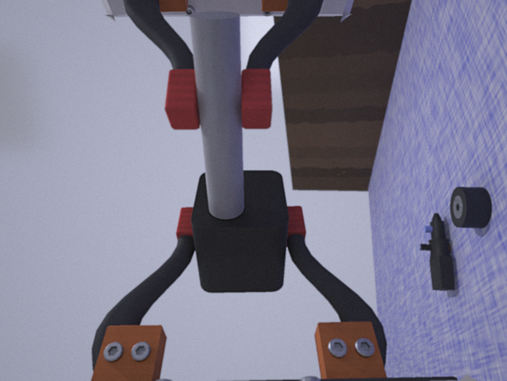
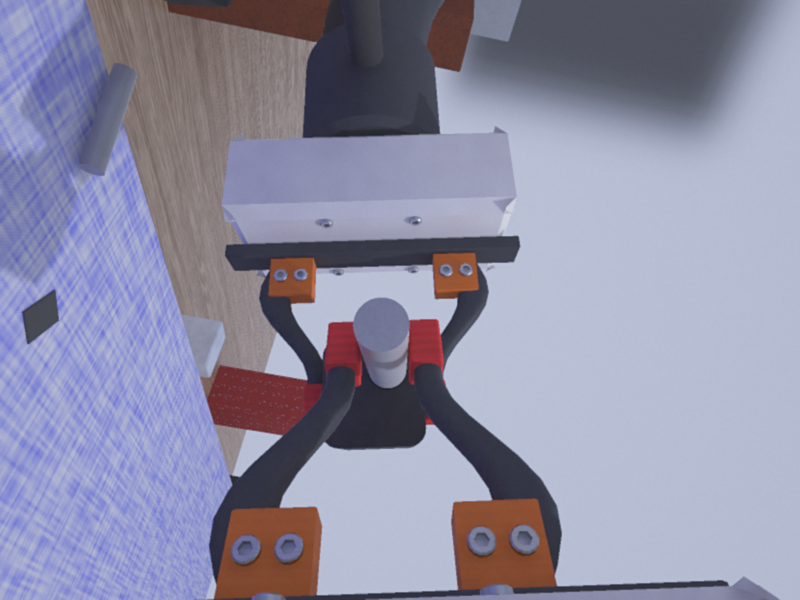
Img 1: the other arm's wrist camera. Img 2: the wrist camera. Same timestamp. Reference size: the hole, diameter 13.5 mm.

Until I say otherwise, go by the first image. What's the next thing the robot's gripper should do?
It's lined up and straight, so slide it straight in.
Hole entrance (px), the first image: [226, 208]
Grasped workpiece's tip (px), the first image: [226, 207]
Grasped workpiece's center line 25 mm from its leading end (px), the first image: [222, 146]
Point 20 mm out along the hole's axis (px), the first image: [223, 160]
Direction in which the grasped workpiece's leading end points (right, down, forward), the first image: [0.00, 0.81, 0.59]
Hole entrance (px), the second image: [387, 369]
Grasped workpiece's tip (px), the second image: [387, 369]
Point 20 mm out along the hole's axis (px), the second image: [386, 358]
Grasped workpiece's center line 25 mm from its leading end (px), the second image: [385, 355]
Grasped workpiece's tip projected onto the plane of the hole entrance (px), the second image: [387, 369]
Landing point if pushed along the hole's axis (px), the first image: [226, 208]
